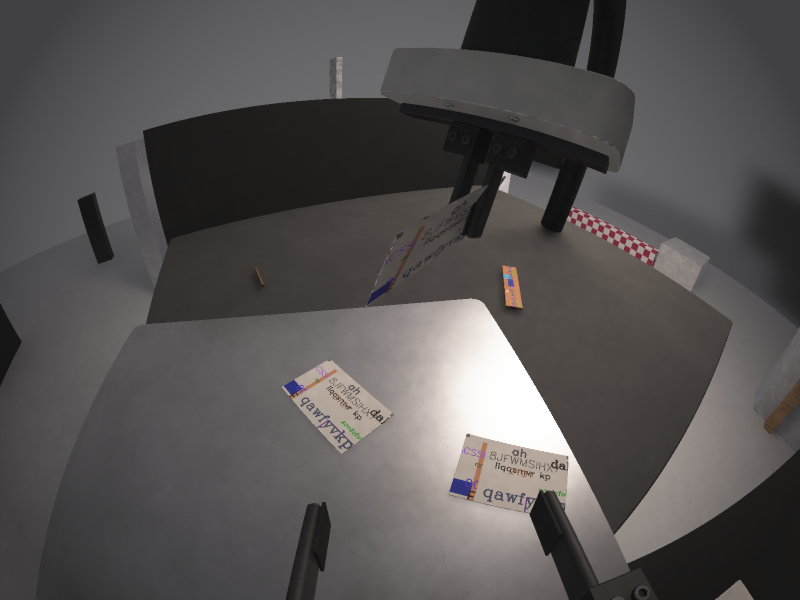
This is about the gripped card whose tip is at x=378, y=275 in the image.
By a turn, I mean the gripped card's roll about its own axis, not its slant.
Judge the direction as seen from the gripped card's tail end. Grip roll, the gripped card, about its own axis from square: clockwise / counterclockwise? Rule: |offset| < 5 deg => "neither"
Counterclockwise
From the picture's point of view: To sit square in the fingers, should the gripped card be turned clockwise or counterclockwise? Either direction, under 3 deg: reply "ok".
Counterclockwise
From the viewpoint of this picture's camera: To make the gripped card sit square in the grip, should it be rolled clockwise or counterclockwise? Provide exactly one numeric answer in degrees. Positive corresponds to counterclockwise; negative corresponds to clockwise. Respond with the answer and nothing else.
23
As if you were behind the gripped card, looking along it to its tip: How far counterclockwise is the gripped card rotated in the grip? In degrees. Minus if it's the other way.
23
